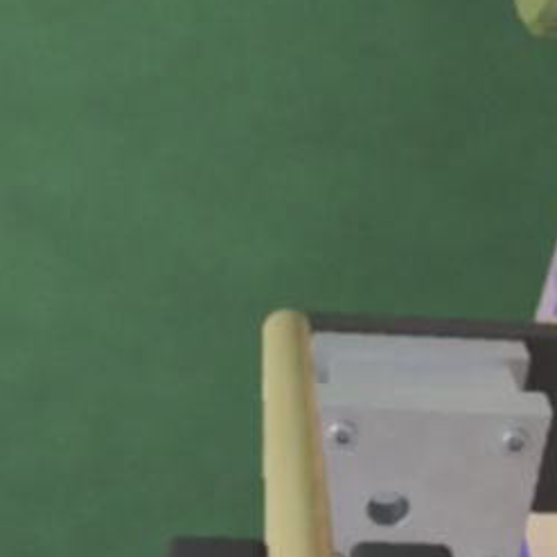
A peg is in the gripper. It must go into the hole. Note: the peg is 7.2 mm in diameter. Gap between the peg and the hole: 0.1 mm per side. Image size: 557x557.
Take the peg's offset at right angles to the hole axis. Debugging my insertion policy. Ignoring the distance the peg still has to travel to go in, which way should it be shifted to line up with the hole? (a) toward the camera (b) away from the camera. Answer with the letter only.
b

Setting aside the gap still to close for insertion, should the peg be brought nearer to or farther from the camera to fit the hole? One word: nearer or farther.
farther

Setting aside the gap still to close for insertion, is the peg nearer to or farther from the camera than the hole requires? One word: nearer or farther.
nearer

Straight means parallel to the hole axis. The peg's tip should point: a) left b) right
b

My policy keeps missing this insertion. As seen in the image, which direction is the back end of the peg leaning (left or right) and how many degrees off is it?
Right, 3 degrees

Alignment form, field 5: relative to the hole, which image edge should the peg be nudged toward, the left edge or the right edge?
Right edge
